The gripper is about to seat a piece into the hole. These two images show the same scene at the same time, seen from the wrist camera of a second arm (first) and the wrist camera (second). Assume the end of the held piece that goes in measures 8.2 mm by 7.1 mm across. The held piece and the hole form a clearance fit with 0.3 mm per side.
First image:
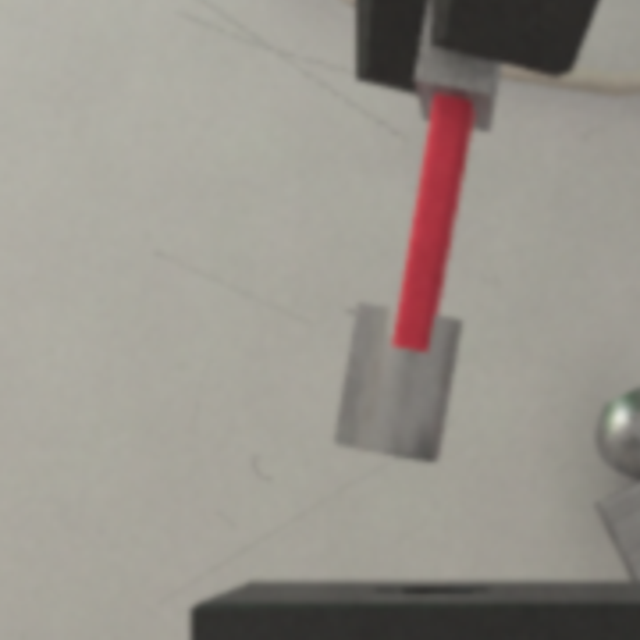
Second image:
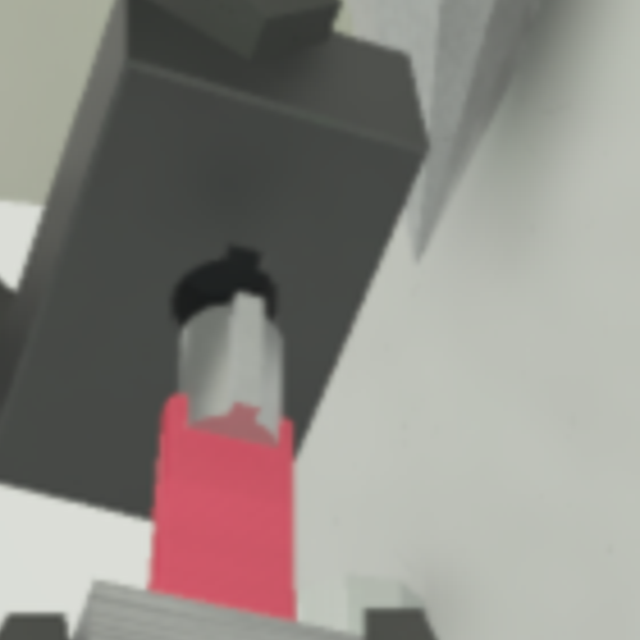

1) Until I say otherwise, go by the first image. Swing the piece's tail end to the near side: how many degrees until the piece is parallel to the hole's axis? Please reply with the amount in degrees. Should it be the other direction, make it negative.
-1
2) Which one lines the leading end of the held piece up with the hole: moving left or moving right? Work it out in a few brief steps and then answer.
Leading end at (393, 455), hole at (441, 589)
Gap along the axis ≈ 10.6 mm
Pushed straight in, it lands at (394, 591)
Its miss has a component of 47.6 px left
Scale that way ≈ 12.81 px/mm
Offset = 47.6 / 12.81 = 3.7 mm
Answer: Right
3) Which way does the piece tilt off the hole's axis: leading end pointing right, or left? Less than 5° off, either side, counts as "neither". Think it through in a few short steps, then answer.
Leading end at (393, 455)
20 mm back along its center line: (438, 201)
If it were straight, that would be at (392, 197)
The difference has a component of 45.5 px right
At about 12.92 px/mm, that's 45.5 / 12.92 = 3.5 mm
Its tail end leans asin(3.5 / 20) = 10° that way, so its leading end points left
Answer: Left
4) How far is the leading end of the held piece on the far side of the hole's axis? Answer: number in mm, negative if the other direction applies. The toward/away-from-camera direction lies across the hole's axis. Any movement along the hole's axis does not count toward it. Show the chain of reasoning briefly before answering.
The first image: leading end at (393, 455), hole at (441, 589)
The second image: leading end at (231, 340), hole at (225, 308)
Let g be the gap along the axis, d the offset away from the first image's camera, and s the offset to the right in the first image
s ≈ -3.7 mm
In the first image it looks 10.5 mm out along the axis: 1.0 g + 0.07 d = 10.5
In the second image it looks 0.2 mm across the axis (right is positive): 0.95 d - 0.3 s = 0.2
Solving: g = 10.6 mm, d = -1.0 mm
Answer: -1.0
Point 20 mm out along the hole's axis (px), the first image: (440, 335)
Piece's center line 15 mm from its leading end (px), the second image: (225, 494)
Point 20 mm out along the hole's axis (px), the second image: (235, 463)
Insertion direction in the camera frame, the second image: [-0.08, -0.54, 0.83]
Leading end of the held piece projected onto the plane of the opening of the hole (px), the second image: (226, 263)
